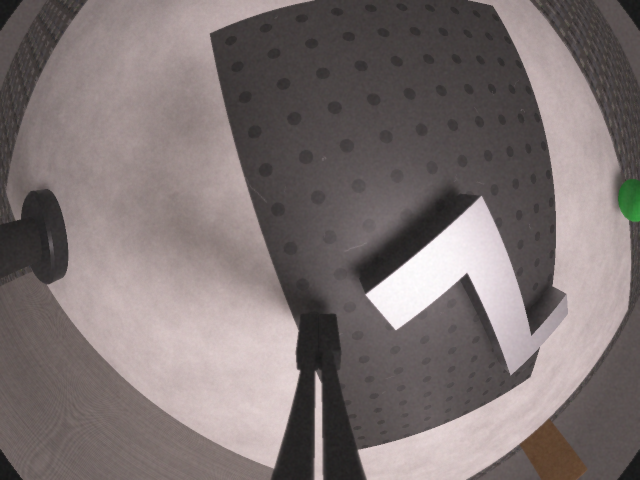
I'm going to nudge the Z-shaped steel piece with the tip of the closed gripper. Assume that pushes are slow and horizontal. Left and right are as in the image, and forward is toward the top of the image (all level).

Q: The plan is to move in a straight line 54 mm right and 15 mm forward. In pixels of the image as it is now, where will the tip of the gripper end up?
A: (417, 294)

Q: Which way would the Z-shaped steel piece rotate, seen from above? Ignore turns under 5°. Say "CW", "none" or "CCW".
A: CW

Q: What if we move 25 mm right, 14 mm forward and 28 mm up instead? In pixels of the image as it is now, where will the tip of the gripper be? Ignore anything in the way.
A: (376, 328)

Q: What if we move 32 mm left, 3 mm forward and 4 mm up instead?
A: (259, 320)

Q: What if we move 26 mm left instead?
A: (271, 321)
